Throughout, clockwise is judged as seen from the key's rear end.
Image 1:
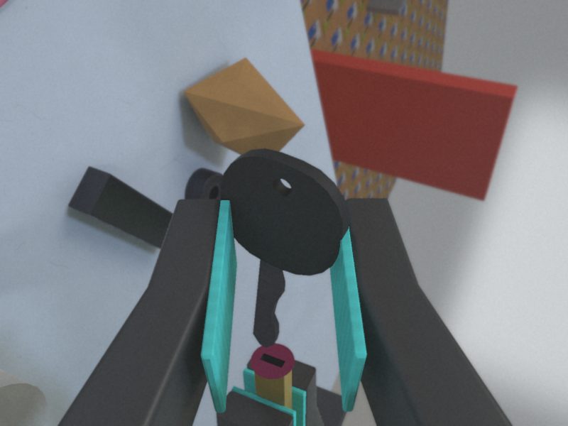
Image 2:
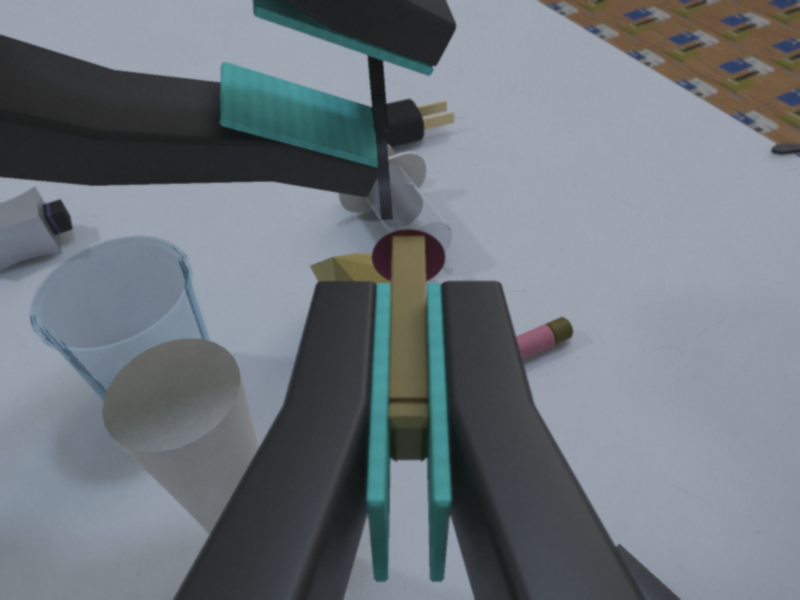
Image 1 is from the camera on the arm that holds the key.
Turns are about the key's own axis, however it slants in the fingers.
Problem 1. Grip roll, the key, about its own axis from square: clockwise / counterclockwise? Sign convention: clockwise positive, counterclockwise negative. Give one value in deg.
28
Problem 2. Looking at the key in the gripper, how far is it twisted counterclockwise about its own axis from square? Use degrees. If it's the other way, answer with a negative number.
-28
